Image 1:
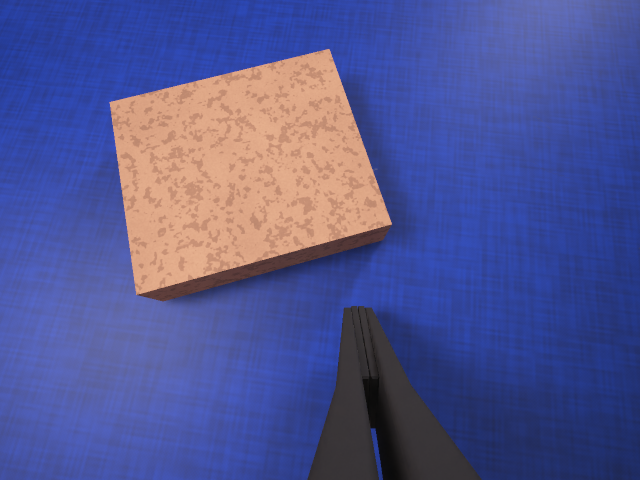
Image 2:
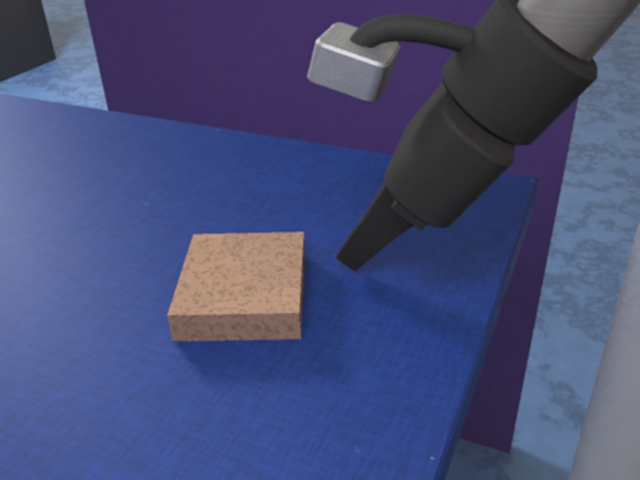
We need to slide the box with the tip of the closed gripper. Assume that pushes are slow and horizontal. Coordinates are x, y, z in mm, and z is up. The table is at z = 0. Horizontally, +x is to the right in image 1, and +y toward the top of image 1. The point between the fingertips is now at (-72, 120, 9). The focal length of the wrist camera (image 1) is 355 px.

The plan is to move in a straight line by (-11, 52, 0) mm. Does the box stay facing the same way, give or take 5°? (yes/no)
no

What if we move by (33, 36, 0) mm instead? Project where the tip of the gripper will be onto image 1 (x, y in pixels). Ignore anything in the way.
(440, 231)

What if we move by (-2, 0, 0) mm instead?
(352, 326)

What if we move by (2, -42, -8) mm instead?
(365, 454)

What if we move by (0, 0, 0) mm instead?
(357, 327)
